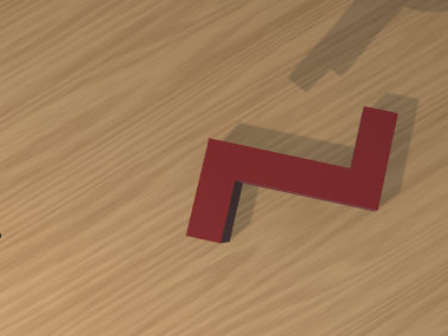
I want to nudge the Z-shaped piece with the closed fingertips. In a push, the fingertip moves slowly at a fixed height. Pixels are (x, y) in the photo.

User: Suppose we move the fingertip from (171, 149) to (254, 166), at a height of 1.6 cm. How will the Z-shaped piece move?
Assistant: It slides along with almost no turn.
